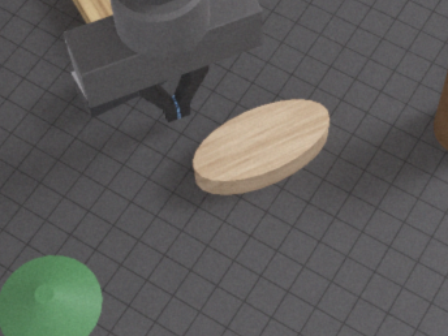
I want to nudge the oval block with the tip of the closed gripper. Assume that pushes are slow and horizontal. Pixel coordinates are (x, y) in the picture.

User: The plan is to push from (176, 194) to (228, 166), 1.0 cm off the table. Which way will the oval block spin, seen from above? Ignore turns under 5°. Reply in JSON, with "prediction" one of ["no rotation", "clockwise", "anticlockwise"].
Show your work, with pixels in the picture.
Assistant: In the picture, it goes mostly right.
The center of mass is at (261, 146).
The push's line passes through the center of mass.
Pushing right, through the center of mass, slides it with almost no turn.
Answer: {"prediction": "no rotation"}
